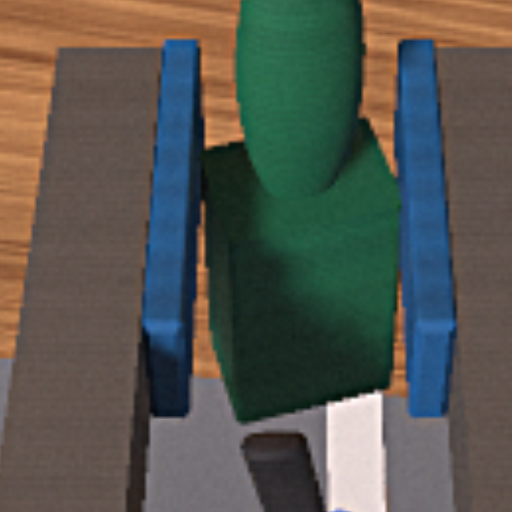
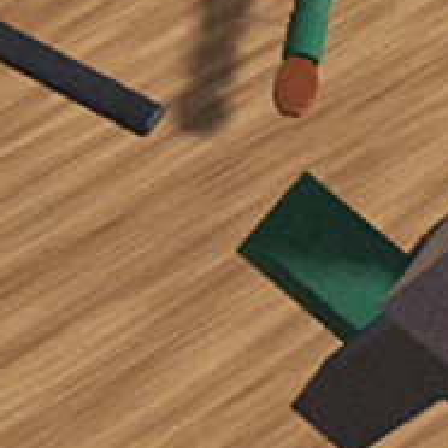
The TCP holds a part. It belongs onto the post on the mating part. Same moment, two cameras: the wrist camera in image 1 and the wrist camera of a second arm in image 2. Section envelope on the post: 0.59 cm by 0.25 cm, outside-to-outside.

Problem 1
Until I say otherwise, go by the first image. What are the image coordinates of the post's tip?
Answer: (273, 443)
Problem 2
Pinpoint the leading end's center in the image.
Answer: (300, 362)
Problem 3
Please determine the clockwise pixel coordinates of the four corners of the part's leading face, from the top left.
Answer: (208, 336), (358, 301), (394, 390), (237, 428)
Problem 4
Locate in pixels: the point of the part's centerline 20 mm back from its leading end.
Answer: (300, 190)
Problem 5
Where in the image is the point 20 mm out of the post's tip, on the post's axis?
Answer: (247, 358)
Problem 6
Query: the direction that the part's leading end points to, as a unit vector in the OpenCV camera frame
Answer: [0.00, 0.70, 0.72]
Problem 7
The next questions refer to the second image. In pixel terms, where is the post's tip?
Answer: (155, 123)
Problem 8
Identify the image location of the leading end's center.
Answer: (269, 210)
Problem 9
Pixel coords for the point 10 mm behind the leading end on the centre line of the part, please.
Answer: (330, 261)
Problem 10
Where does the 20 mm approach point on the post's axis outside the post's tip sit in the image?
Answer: (288, 193)
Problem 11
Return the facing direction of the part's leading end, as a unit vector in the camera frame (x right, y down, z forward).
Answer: [-0.74, -0.64, 0.21]
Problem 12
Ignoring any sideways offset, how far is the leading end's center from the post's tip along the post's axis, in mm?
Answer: 19 mm
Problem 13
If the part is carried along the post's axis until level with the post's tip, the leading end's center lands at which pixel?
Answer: (141, 142)
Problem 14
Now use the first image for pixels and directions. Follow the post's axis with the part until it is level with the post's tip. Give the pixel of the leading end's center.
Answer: (319, 444)
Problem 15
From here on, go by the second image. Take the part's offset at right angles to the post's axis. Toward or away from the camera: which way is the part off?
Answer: Toward the camera
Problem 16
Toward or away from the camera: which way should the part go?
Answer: Away from the camera
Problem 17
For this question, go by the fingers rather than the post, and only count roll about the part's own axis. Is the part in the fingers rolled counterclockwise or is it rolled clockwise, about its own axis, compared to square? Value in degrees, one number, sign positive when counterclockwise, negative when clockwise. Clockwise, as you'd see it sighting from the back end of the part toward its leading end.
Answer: 16
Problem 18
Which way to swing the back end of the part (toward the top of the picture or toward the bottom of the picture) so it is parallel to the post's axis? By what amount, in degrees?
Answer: up, 12°
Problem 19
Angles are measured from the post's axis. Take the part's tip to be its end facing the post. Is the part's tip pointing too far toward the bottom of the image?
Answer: No
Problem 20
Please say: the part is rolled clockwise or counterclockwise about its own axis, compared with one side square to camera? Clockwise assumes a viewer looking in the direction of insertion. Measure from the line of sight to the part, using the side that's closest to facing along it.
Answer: clockwise
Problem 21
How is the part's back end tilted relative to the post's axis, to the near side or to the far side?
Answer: far side
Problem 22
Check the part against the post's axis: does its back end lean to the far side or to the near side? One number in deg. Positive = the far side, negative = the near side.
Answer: 9
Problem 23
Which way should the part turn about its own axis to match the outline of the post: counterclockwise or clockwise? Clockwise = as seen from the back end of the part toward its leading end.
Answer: clockwise
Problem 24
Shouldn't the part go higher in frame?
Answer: Yes
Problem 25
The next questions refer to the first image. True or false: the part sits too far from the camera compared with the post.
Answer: False
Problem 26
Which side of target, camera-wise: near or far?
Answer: Near.
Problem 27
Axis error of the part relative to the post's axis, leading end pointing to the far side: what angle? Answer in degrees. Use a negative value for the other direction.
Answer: -13
